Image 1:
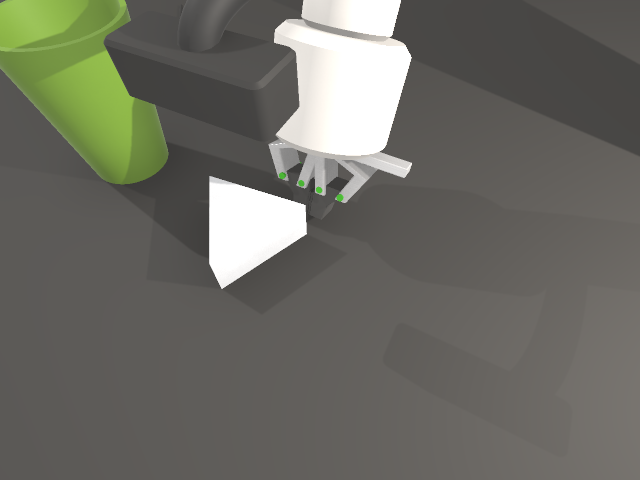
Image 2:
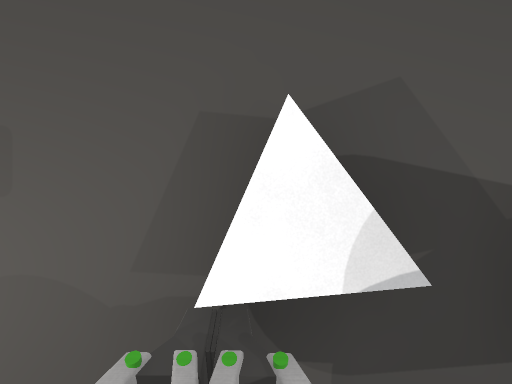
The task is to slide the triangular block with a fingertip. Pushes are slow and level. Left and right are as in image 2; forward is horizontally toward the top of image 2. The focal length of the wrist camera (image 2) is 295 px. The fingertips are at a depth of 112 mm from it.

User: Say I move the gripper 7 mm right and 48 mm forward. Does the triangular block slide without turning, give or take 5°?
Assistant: No

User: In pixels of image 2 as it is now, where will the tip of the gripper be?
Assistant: (237, 200)

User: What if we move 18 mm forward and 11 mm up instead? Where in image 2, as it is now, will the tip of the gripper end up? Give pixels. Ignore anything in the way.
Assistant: (214, 289)

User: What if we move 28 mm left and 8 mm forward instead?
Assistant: (143, 306)
